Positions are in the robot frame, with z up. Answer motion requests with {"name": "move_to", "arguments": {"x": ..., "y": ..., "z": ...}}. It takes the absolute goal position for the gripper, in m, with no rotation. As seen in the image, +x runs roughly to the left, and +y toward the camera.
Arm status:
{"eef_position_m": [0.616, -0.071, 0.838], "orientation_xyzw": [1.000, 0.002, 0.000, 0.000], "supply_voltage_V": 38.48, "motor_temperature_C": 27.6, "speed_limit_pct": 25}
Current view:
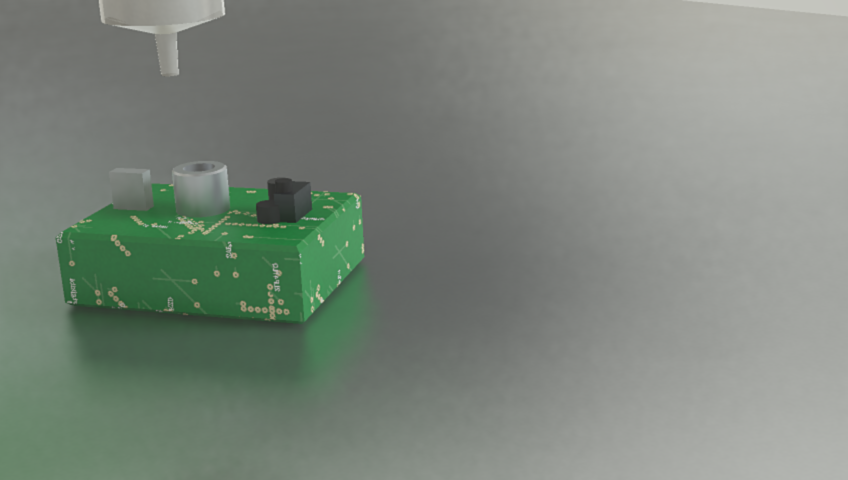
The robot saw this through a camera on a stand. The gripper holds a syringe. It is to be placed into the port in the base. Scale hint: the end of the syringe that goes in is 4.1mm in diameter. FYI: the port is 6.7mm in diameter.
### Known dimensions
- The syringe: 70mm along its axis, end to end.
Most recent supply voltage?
38.48 V
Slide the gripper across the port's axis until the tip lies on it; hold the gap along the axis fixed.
{"name": "move_to", "arguments": {"x": 0.613, "y": -0.081, "z": 0.838}}
